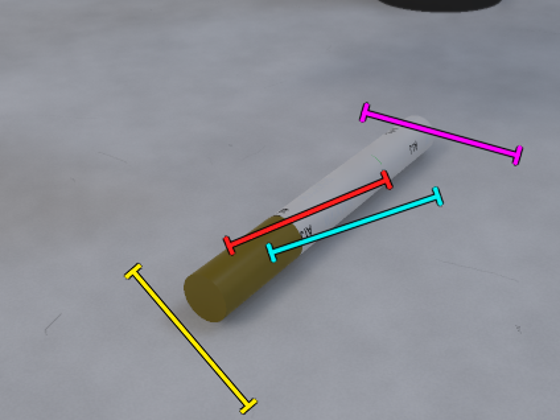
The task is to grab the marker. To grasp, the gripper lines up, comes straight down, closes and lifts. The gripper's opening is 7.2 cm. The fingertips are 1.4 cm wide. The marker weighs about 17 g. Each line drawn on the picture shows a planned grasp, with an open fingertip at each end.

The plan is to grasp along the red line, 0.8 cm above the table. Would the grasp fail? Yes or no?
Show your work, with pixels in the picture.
Open fingertips: (229, 245) and (386, 179)
Way in: a finger hits the marker at (384, 157).
Answer: Yes
